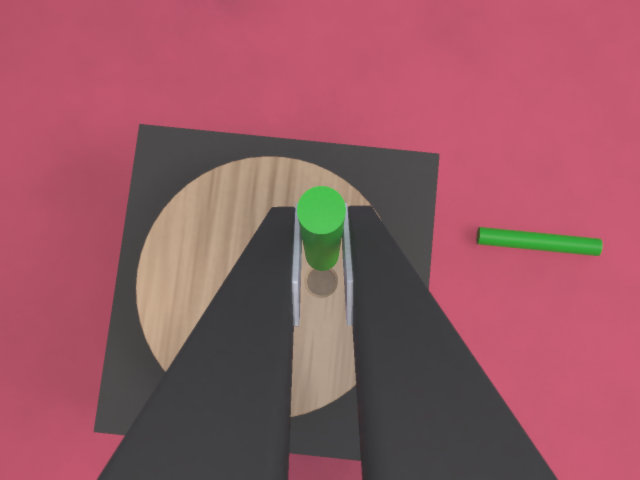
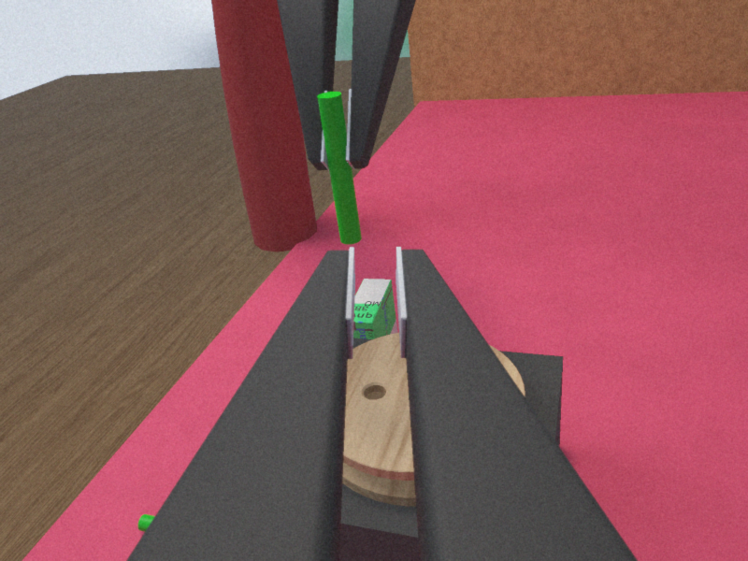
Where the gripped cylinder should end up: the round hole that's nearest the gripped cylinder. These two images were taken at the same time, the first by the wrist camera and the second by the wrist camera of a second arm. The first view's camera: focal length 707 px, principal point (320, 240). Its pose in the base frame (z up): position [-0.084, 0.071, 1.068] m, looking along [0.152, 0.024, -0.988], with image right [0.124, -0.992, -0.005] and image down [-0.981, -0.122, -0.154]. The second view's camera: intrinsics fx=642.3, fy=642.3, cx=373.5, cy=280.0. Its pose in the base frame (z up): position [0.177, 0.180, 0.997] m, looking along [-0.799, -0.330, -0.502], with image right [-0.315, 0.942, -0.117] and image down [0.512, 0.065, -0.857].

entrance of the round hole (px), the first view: (321, 280)
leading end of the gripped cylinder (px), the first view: (322, 254)
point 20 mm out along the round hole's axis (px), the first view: (320, 275)
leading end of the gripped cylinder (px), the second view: (351, 239)
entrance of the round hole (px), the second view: (374, 390)
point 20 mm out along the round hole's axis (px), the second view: (369, 359)
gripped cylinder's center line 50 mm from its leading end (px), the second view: (334, 130)
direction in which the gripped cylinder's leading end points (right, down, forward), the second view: [0.12, 0.86, 0.50]
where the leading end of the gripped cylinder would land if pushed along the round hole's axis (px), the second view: (373, 389)
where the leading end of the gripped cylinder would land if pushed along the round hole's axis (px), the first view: (322, 283)
